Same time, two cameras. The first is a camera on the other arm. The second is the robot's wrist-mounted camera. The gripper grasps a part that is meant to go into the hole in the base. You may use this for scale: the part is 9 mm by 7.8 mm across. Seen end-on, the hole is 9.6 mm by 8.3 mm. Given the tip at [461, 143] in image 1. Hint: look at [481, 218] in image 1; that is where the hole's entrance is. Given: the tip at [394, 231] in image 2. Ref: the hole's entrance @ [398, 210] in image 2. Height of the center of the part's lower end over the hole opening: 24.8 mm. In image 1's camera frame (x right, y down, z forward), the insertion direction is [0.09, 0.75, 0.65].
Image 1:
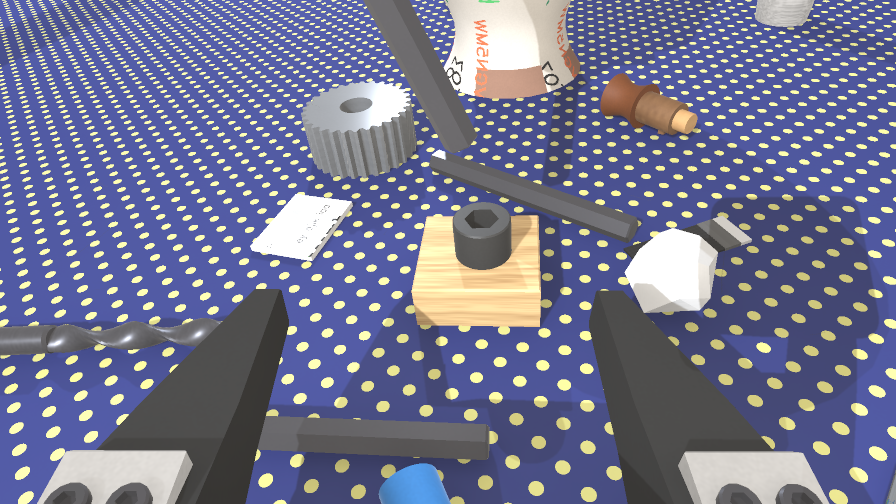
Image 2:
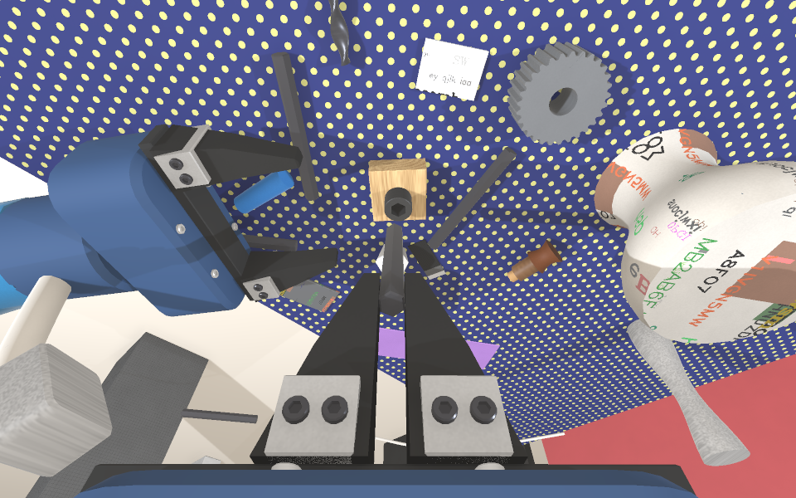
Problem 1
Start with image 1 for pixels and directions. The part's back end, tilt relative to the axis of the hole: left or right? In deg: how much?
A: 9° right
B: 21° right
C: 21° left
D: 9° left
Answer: C

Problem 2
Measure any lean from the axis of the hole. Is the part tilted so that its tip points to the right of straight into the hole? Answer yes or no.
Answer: yes

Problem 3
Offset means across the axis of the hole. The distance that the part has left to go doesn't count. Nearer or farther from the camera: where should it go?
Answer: farther

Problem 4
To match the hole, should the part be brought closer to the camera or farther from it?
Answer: Farther

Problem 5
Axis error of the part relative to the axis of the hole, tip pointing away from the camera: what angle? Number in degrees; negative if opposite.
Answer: -3
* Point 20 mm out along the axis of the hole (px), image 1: [477, 156]
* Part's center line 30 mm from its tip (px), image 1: [403, 32]
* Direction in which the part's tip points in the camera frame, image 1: [0.44, 0.71, 0.55]
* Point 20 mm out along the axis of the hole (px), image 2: [398, 230]
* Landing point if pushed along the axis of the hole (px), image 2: [394, 204]
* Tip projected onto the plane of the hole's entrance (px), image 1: [468, 222]
